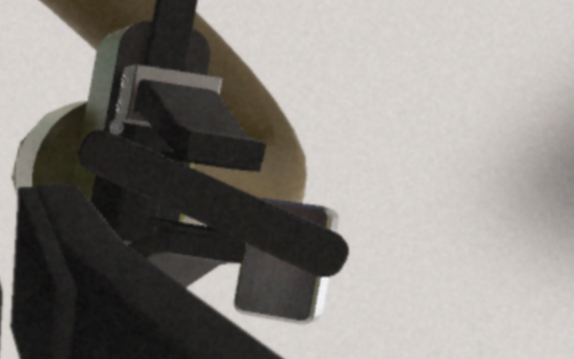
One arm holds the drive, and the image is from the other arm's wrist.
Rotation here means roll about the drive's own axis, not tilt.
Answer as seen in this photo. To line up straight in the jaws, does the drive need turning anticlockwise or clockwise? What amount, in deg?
anticlockwise, 16°
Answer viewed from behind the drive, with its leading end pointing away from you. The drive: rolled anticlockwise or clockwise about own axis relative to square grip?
anticlockwise
